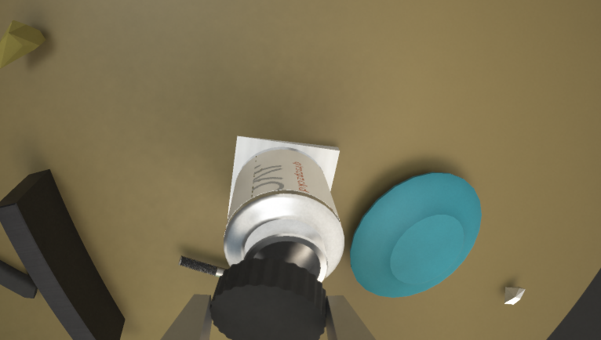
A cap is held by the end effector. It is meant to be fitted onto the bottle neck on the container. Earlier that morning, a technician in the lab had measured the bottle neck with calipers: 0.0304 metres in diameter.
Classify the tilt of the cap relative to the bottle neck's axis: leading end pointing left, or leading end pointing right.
Right

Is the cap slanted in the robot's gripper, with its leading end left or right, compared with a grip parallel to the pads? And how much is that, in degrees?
7.7° right

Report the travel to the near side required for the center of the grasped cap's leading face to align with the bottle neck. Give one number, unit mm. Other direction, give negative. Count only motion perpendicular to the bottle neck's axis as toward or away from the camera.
3.4

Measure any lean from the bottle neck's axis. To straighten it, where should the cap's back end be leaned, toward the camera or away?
It should be leaned toward the camera.

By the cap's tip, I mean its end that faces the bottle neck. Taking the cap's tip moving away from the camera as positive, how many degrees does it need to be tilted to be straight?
7.9°
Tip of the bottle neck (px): (285, 270)
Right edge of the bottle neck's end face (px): (326, 268)
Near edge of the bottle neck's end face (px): (284, 235)
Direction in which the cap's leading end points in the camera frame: [0.11, -0.46, 0.88]
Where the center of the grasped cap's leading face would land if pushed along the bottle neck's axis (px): (271, 277)
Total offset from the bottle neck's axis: 6.2 mm
